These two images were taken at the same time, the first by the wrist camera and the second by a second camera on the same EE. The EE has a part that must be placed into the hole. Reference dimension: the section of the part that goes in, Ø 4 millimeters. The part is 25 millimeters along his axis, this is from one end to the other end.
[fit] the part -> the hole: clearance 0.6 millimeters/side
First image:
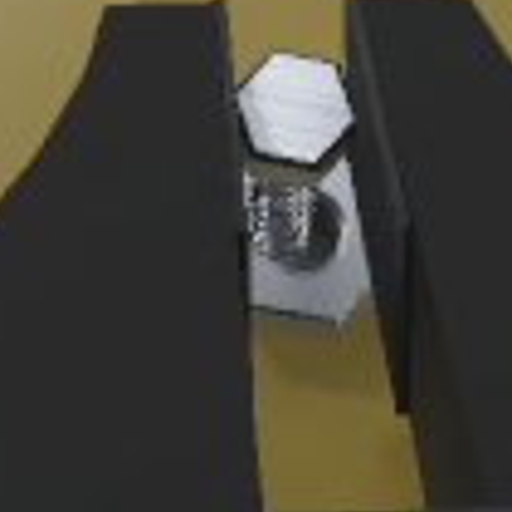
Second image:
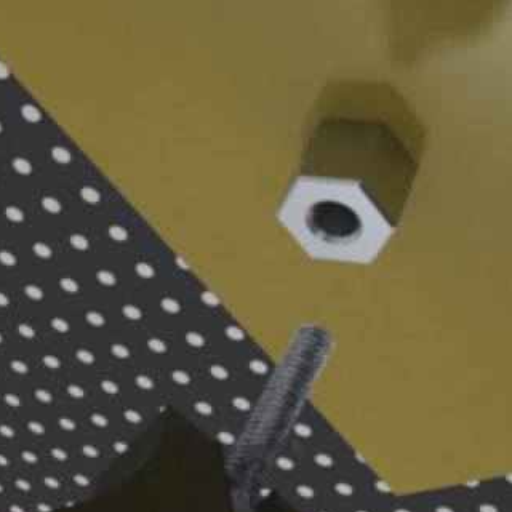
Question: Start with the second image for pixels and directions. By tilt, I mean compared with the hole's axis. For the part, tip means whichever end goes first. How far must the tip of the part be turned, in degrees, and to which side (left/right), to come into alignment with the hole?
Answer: 5.2 degrees, left
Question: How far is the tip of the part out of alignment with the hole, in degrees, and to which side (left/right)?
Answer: 5.2 degrees, right
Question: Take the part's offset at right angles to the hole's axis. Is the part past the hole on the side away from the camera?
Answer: No
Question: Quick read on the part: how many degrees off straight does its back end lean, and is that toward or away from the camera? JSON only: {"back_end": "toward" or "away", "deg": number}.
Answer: {"back_end": "away", "deg": 3.8}
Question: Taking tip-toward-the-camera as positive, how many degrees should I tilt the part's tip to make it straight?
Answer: -3.8 degrees
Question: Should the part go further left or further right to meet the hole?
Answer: left
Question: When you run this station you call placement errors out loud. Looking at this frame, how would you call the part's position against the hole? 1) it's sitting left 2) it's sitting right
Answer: 2
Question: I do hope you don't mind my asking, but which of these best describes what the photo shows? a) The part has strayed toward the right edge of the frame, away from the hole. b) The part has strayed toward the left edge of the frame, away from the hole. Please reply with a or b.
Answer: a
